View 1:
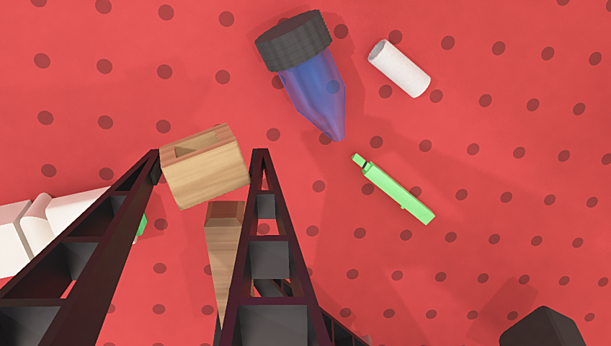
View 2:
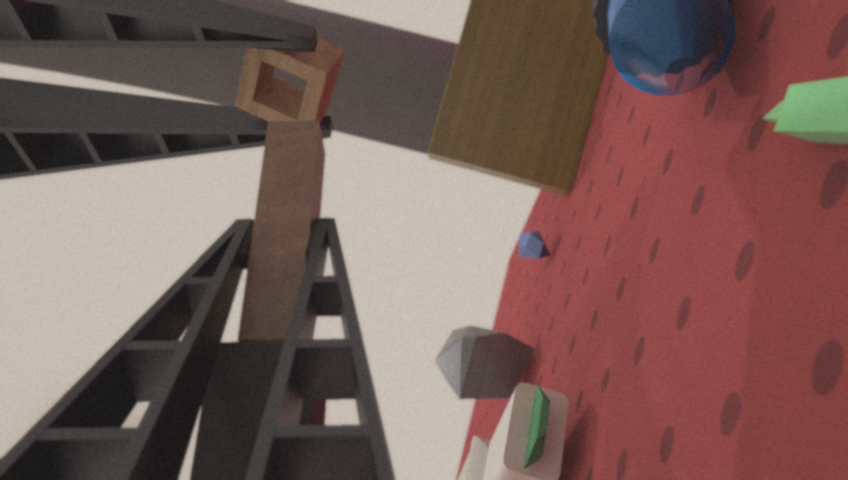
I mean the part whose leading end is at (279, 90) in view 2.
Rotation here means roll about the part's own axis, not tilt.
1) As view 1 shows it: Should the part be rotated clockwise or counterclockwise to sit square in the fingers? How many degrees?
16° clockwise

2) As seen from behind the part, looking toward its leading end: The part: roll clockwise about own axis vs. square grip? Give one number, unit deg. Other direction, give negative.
-16

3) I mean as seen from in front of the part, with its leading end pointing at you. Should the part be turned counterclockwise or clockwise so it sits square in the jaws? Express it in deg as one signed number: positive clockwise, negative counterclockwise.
-16
